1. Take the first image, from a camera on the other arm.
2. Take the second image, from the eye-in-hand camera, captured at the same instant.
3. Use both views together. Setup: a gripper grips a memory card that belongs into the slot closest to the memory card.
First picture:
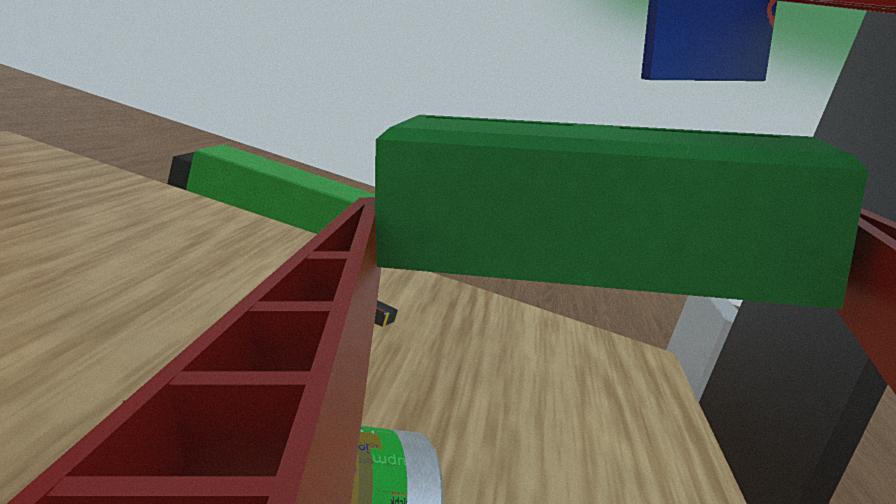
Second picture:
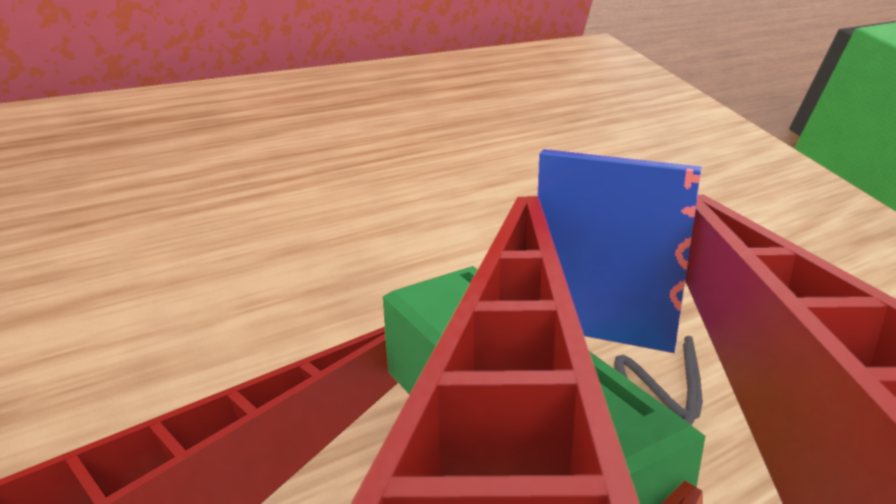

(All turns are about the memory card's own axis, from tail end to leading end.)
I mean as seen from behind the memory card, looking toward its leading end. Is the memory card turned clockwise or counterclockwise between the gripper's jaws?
clockwise
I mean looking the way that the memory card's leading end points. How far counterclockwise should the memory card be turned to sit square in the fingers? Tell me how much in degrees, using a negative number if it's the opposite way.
21
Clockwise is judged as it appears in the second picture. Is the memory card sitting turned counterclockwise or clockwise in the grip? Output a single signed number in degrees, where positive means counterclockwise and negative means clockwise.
-21
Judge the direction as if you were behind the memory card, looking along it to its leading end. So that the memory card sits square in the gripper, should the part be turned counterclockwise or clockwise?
counterclockwise
